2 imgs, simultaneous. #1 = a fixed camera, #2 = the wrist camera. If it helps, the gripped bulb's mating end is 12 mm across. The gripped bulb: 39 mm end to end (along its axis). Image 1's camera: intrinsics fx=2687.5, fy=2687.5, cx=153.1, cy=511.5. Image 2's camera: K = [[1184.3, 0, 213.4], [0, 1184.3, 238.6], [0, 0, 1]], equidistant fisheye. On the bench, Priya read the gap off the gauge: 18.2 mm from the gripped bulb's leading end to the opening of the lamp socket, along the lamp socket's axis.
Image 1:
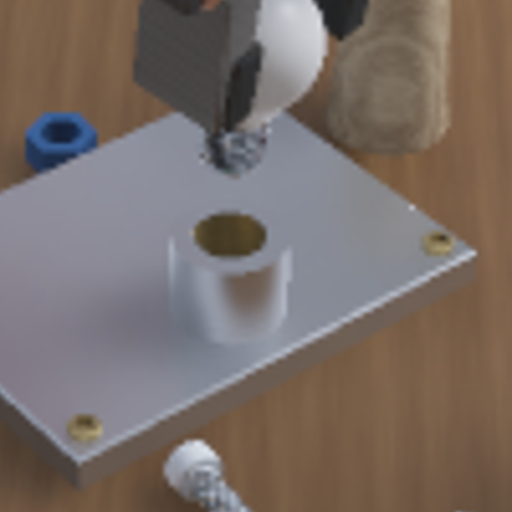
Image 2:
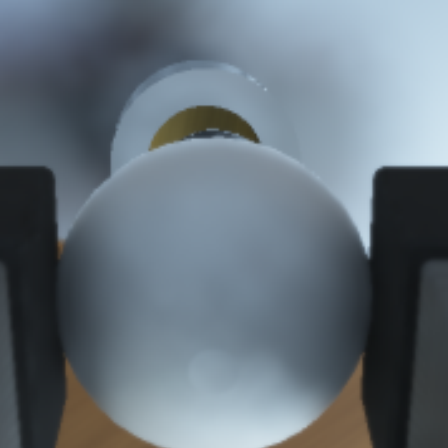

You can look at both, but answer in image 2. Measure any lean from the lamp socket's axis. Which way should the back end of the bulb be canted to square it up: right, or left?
It should be canted right.
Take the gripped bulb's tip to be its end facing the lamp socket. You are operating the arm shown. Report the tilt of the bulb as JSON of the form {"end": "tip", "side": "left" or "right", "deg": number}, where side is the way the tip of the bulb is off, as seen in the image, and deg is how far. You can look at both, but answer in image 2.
{"end": "tip", "side": "right", "deg": 2.7}
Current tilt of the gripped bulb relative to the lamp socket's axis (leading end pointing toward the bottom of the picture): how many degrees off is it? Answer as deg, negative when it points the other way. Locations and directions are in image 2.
-9.9
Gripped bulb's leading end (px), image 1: [230, 153]
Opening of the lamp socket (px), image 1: [230, 235]
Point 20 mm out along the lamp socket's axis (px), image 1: [233, 146]
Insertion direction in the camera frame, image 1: [-0.01, 0.71, 0.70]
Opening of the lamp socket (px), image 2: [205, 163]
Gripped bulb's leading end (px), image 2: [213, 184]
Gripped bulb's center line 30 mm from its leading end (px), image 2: [213, 314]
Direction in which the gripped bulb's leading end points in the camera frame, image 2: [0.00, -0.38, 0.93]
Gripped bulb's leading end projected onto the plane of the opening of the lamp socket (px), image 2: [206, 158]
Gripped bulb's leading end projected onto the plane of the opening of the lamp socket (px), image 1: [227, 233]
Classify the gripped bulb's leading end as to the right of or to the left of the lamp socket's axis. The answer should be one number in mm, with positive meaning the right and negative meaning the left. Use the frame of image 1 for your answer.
-0.5
